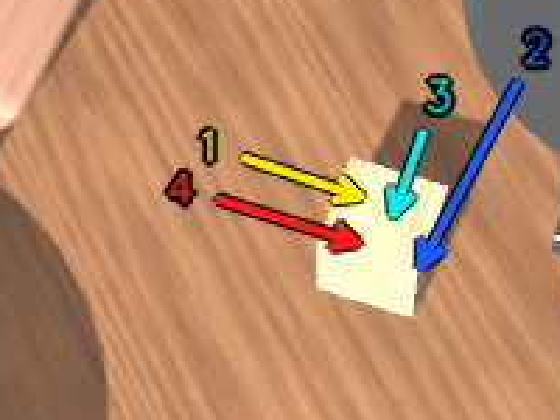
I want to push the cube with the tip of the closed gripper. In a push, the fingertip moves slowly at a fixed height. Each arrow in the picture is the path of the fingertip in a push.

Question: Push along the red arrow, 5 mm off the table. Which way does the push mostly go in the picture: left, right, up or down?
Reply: right

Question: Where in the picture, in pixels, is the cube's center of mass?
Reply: [381, 238]

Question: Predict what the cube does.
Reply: It slides along with almost no turn.
